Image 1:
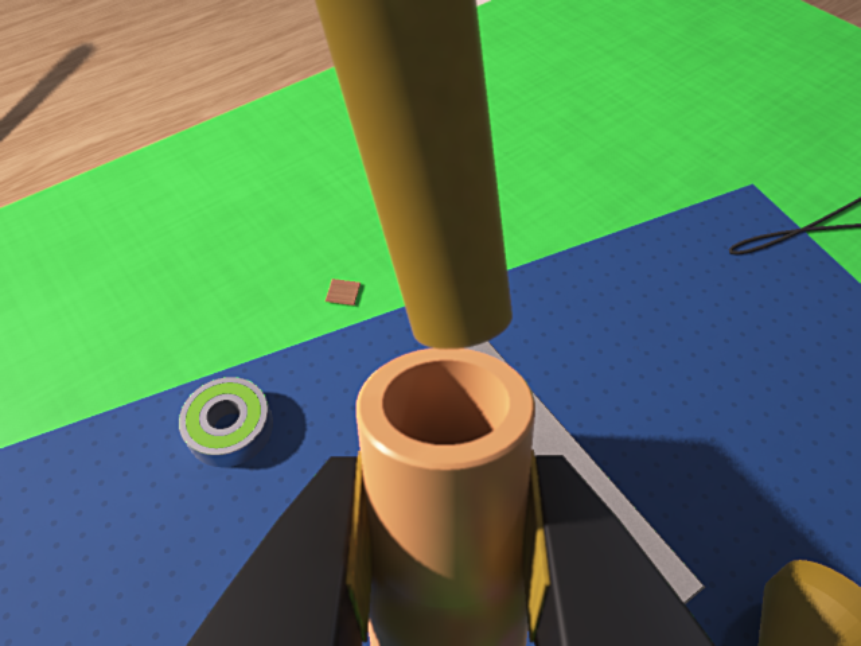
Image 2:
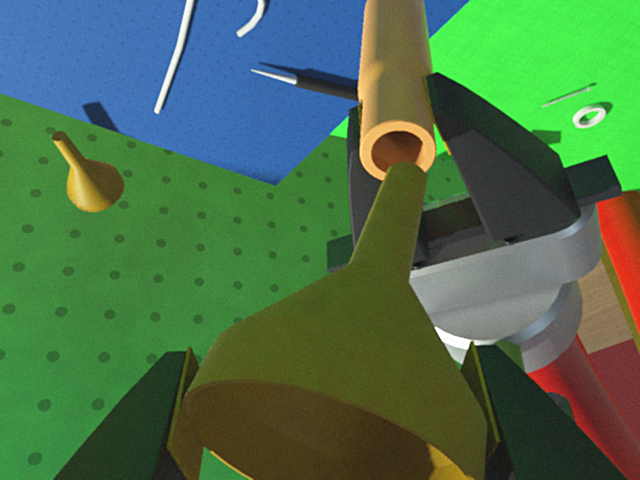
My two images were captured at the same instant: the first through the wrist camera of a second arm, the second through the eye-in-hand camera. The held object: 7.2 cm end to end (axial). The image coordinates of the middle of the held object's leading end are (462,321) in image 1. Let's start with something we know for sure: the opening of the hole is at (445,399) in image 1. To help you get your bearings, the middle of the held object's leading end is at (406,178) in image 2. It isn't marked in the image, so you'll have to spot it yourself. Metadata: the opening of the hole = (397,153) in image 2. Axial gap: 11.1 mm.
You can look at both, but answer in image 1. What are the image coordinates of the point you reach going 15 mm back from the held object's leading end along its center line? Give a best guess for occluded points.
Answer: (433,181)
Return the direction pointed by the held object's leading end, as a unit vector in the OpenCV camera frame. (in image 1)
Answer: [0.20, 0.85, 0.48]
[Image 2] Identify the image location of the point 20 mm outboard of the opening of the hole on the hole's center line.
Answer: (399,203)
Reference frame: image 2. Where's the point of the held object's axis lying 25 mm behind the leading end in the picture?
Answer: (385,248)
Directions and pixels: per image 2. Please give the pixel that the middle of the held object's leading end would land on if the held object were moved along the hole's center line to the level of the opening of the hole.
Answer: (405,152)
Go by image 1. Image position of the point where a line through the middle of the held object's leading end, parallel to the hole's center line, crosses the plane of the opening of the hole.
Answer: (461,402)
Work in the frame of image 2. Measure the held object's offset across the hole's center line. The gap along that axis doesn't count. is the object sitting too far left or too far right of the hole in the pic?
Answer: too far right
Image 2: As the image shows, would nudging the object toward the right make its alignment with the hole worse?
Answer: Yes
